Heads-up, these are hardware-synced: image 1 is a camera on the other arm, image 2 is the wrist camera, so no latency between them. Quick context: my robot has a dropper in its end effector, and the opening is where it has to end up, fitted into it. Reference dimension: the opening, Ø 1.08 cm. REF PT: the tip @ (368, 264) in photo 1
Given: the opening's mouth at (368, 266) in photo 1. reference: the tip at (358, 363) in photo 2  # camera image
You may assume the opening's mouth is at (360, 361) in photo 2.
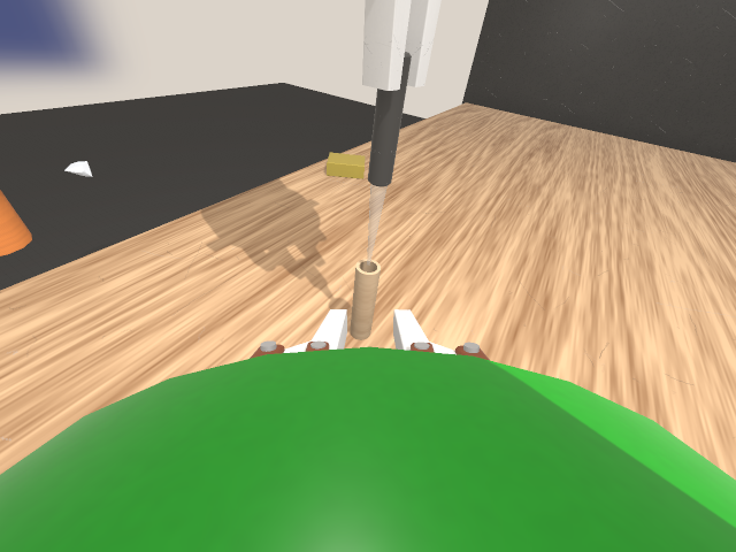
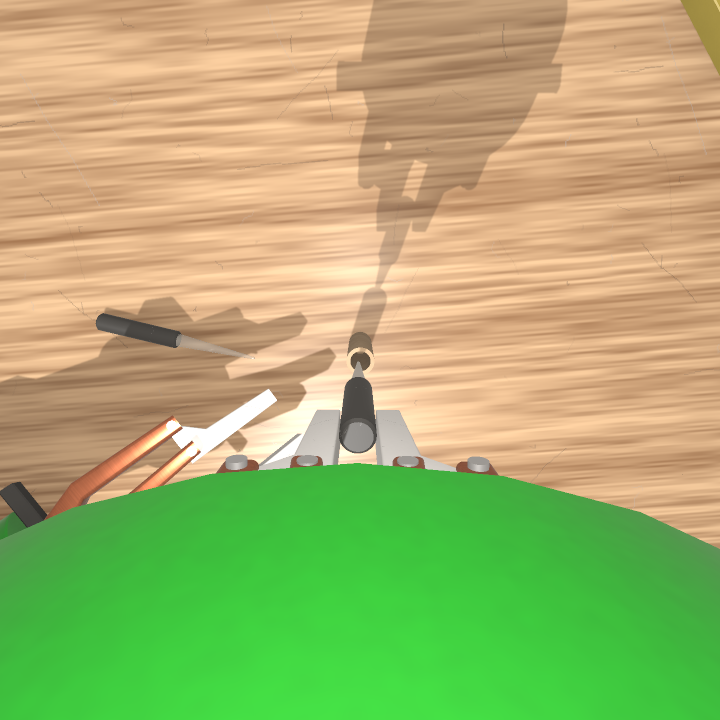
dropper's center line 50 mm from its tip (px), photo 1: (379, 182)
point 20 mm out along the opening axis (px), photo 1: (371, 238)
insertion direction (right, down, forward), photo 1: [-0.10, 0.76, 0.64]
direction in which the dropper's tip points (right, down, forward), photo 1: [-0.11, 0.76, 0.65]
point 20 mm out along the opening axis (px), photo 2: (360, 369)
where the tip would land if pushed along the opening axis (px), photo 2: (358, 362)
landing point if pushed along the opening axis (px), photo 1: (367, 267)
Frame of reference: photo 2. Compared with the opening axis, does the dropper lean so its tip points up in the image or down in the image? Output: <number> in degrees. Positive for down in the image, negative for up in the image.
-1
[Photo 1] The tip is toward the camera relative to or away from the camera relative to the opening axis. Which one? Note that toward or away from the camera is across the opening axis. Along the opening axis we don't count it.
toward
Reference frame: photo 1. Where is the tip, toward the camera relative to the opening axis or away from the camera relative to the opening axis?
toward
